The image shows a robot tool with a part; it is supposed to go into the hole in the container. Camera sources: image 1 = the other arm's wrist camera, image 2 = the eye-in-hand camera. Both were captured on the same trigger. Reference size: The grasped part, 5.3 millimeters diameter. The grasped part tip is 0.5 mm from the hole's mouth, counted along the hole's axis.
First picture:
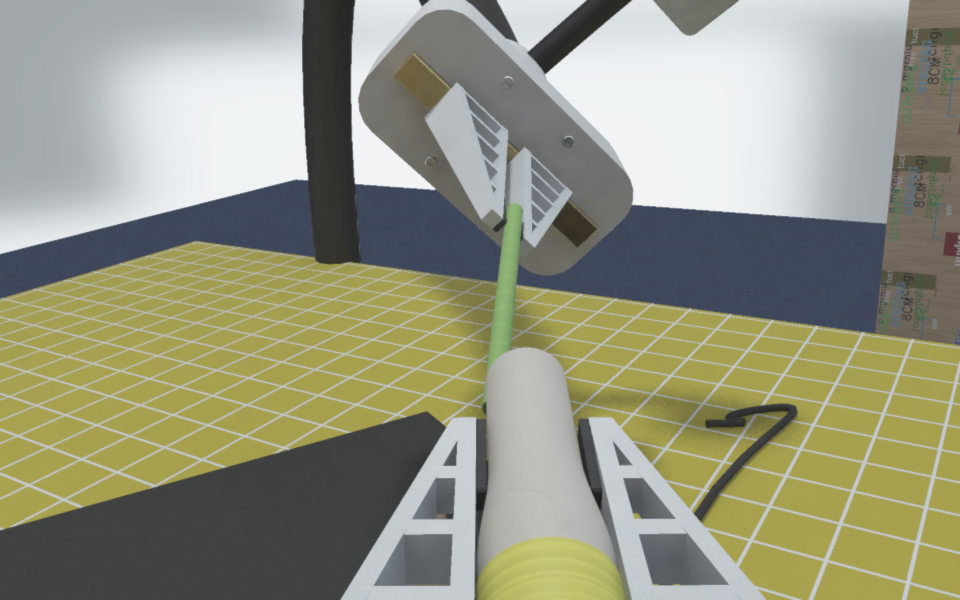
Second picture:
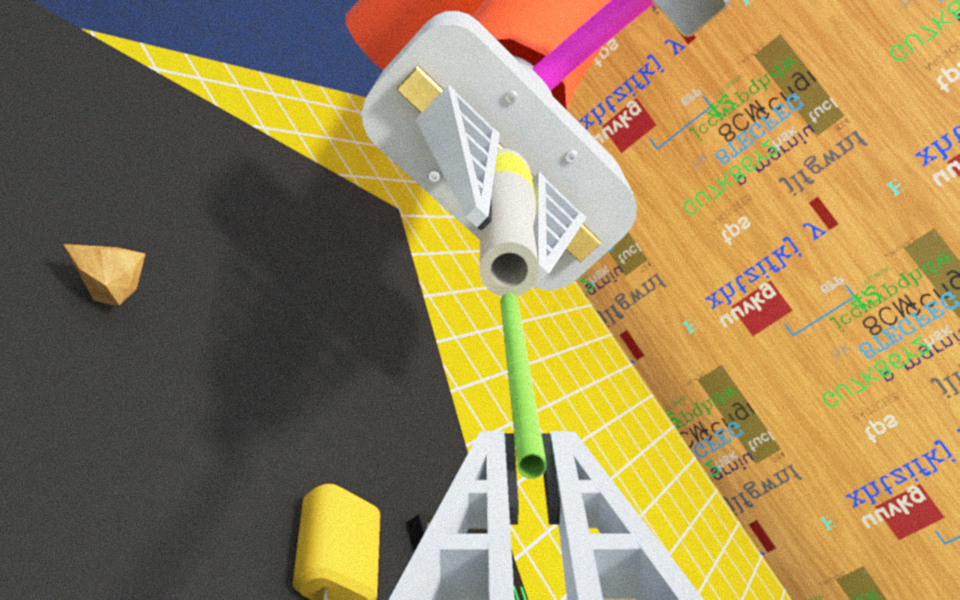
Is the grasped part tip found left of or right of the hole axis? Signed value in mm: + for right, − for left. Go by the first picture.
-7.4
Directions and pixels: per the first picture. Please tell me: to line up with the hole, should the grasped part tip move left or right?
Right
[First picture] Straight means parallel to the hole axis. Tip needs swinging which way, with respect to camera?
Toward the camera.
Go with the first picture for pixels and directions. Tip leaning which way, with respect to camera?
Away from the camera.
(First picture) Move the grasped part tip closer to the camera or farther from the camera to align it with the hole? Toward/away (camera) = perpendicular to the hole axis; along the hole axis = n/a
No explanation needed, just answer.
Closer
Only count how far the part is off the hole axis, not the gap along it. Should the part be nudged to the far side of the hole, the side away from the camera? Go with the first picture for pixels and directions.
No
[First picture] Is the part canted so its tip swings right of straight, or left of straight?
Left
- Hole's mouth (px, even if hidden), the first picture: (525, 382)
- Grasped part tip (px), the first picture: (493, 408)
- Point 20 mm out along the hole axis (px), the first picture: (520, 338)
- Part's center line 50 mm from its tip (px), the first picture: (506, 292)
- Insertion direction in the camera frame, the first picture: [0.01, 0.43, -0.90]
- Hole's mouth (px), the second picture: (509, 270)
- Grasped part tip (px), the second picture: (509, 301)
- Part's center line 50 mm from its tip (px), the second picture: (517, 363)
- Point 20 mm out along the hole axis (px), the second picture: (511, 299)
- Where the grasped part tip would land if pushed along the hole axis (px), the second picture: (508, 300)
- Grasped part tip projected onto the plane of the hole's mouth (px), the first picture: (493, 410)
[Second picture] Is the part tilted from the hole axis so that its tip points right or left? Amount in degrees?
Left, 1°
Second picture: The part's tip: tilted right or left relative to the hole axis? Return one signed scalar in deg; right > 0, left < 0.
-1
